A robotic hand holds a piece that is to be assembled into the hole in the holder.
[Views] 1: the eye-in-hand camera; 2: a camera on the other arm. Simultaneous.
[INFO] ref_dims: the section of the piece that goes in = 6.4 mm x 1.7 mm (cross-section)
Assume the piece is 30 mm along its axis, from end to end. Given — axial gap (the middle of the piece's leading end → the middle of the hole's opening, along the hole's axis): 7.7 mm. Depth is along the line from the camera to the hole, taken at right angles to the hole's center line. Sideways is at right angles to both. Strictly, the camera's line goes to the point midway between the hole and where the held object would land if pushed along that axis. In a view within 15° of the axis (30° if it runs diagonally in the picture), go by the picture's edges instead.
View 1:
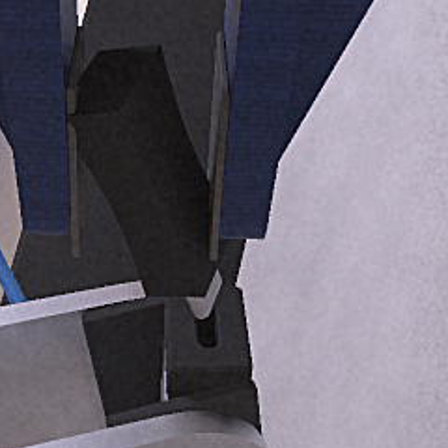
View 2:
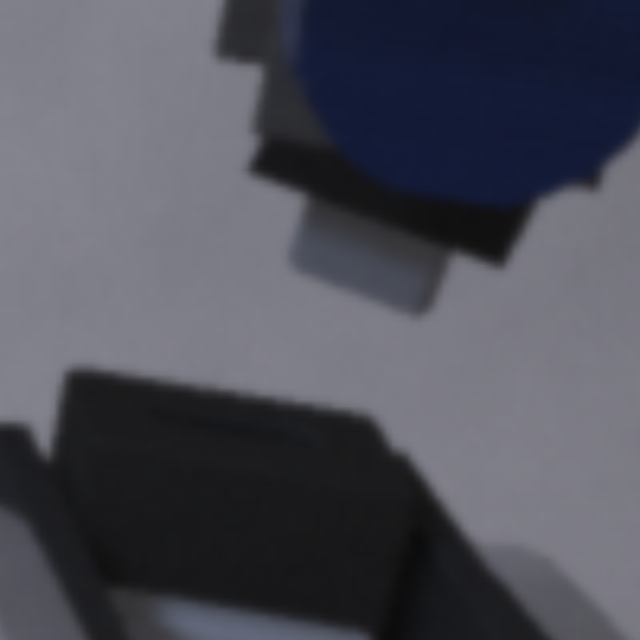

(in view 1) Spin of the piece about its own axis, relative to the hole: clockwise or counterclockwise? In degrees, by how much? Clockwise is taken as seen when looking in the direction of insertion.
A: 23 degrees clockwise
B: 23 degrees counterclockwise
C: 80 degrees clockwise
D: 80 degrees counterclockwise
A

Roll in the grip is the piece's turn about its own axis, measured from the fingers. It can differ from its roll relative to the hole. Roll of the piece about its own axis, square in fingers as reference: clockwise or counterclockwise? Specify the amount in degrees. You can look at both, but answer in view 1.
clockwise, 20 degrees

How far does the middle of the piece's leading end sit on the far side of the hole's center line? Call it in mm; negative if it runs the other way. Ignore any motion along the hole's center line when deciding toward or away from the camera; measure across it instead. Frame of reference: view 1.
-3.8

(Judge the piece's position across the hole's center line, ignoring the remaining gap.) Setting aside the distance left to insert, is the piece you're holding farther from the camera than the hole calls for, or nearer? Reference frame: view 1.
Nearer

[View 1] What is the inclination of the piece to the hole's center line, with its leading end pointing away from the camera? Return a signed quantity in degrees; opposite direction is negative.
3

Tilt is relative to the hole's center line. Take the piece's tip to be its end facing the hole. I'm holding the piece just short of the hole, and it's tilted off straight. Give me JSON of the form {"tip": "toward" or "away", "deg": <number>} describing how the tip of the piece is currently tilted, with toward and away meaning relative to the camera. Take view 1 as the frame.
{"tip": "away", "deg": 3}

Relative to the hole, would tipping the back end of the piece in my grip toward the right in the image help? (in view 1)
Yes

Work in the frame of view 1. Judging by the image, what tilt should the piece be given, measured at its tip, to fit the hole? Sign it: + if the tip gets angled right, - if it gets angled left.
-22°
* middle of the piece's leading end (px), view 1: [209, 298]
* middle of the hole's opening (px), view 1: [207, 324]
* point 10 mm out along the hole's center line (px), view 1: [212, 261]
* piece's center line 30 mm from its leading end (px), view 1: [108, 81]
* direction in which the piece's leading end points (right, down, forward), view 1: [0.31, 0.74, 0.60]
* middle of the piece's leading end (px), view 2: [357, 284]
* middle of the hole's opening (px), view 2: [235, 423]
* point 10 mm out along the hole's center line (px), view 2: [277, 220]
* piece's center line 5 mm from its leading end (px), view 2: [388, 198]
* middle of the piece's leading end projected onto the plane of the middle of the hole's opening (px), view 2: [322, 441]
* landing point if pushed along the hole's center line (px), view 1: [205, 347]
